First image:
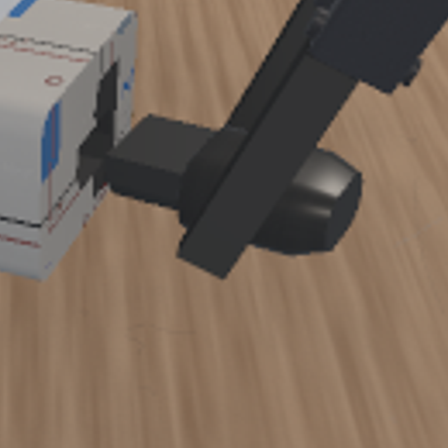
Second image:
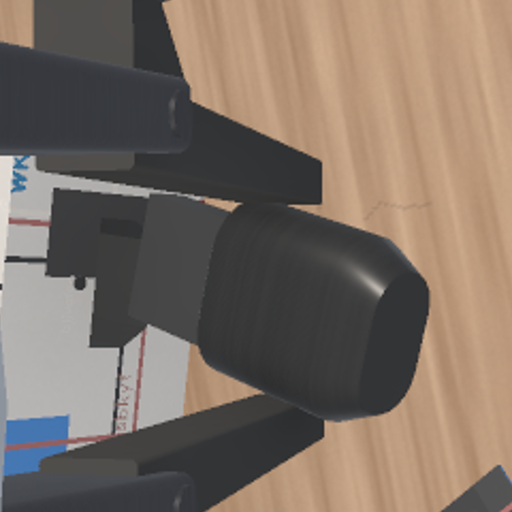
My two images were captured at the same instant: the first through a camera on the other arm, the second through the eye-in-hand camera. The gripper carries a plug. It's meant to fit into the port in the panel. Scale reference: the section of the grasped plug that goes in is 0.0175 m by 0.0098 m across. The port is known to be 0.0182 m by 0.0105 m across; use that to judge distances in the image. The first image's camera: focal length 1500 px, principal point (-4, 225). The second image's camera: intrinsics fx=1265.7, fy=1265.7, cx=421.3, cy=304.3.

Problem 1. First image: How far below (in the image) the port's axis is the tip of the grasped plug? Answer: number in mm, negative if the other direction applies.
-0.4
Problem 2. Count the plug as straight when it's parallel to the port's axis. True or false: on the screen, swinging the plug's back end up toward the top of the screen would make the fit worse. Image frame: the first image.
False
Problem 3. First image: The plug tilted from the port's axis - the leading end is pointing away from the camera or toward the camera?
away
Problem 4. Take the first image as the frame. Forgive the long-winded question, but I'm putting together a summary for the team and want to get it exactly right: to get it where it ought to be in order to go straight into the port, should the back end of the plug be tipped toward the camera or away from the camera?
Away
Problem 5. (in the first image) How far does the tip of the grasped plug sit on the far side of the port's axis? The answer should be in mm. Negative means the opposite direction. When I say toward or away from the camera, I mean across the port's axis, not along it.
5.4
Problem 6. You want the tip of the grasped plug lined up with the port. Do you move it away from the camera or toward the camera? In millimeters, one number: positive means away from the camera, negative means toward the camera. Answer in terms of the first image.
-5.4
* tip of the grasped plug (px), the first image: (126, 156)
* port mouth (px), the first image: (93, 151)
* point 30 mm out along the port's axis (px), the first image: (250, 183)
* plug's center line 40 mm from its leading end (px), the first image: (328, 207)
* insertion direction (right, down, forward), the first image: [-0.92, -0.21, 0.33]
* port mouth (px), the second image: (123, 283)
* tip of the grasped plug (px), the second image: (164, 254)
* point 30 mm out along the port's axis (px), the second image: (284, 313)
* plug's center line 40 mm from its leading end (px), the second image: (377, 337)
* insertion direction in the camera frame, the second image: [-0.82, -0.13, 0.56]
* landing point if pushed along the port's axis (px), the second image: (139, 250)
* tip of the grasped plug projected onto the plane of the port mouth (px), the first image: (101, 150)
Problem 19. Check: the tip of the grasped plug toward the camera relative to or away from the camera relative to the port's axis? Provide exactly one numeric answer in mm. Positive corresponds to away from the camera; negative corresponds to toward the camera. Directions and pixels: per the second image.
2.0
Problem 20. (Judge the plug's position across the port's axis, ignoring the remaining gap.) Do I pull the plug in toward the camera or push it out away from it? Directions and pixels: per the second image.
Pull it in toward the camera, 2.0 mm.
